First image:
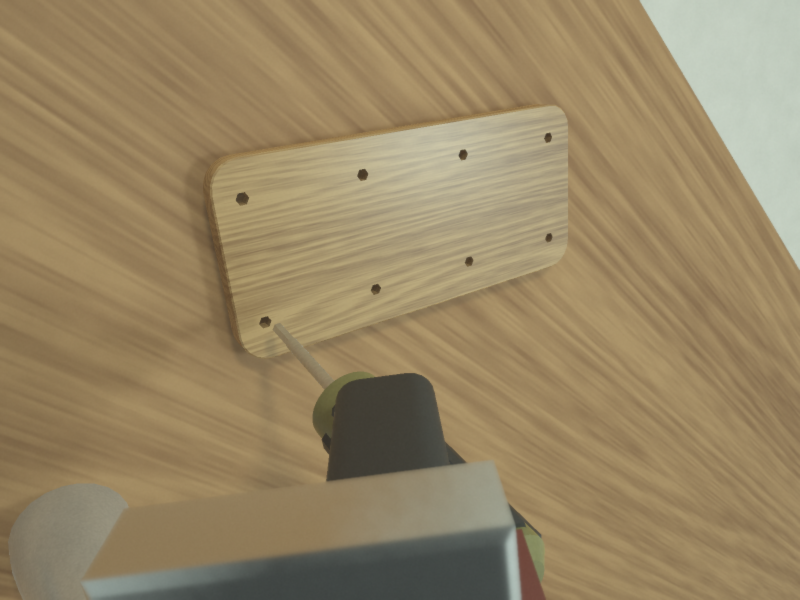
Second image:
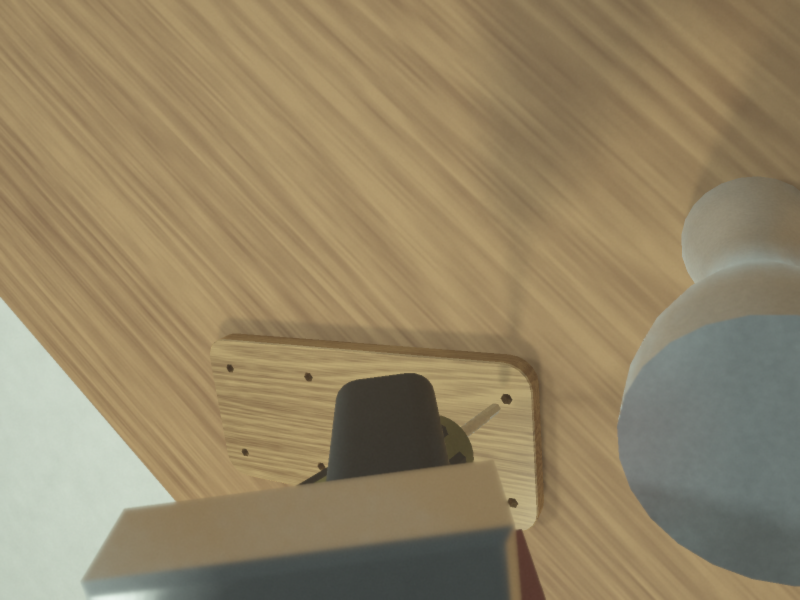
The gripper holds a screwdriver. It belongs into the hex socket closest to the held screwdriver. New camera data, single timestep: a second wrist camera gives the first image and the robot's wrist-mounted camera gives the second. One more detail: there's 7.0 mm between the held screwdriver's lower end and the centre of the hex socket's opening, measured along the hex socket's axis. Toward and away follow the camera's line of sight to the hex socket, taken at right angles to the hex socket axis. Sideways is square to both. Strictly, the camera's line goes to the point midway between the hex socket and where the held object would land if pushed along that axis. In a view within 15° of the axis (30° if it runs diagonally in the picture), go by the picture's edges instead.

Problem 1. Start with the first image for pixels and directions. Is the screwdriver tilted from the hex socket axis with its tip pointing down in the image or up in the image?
up
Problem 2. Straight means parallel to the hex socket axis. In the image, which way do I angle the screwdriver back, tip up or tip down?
Tip down
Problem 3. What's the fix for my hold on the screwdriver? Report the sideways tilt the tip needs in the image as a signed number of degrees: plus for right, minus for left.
2°
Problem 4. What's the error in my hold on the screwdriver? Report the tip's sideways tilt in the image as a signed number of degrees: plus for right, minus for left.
-2°
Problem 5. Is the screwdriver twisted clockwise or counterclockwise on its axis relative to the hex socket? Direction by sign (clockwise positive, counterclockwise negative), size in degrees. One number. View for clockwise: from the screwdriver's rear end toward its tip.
0
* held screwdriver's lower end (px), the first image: (277, 327)
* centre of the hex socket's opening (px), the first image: (265, 322)
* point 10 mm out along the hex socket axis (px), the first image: (277, 332)
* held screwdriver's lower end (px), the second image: (495, 408)
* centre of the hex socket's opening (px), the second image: (506, 399)
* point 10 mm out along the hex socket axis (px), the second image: (496, 412)
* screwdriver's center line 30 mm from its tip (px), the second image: (458, 436)
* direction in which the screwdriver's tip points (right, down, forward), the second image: [0.48, -0.11, 0.87]
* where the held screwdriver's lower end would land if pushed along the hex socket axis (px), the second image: (502, 399)
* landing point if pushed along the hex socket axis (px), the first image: (269, 320)
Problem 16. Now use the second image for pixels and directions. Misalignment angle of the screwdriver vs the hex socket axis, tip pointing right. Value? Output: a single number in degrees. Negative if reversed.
6
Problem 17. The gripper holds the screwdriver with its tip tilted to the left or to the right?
The tip is tilted to the right.
